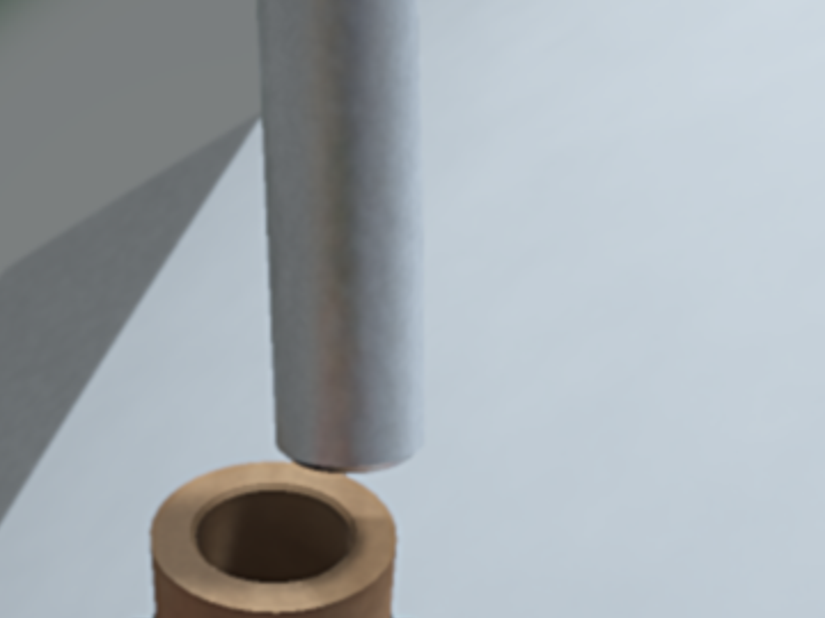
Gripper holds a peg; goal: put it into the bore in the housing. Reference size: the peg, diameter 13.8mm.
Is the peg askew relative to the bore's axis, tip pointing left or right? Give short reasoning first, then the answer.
Tip at (350, 452)
30 mm back along its center line: (341, 125)
If it were straight, that would be at (362, 142)
The difference has a component of 19.4 px left
At about 11.95 px/mm, that's 19.4 / 11.95 = 1.6 mm
Its rear end leans asin(1.6 / 30) = 3° that way, so its tip points right
So: right
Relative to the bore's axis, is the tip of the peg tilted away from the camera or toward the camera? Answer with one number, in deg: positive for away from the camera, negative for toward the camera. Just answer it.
-14
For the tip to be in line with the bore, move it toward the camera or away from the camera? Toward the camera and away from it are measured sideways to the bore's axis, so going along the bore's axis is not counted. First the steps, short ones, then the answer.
Tip at (350, 452), bore at (273, 530)
Gap along the axis ≈ 8.8 mm
Pushed straight in, it lands at (346, 527)
Its miss has a component of 4.4 px away from the camera
Scale that way ≈ 6.27 px/mm
Offset = 4.4 / 6.27 = 0.7 mm
So: toward
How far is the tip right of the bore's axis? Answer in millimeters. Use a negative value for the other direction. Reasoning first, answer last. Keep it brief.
Tip at (350, 452), bore at (273, 530)
Gap along the axis ≈ 8.8 mm
Pushed straight in, it lands at (346, 527)
Its miss has a component of 73.4 px right
Scale that way ≈ 10.4 px/mm
Offset = 73.4 / 10.4 = 7.1 mm
So: 7.1
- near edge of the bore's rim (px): (270, 580)
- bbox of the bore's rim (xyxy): [195, 485, 351, 579]
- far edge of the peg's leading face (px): (349, 431)
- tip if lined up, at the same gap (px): (273, 454)
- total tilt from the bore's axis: 14°
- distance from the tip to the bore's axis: 7.1 mm
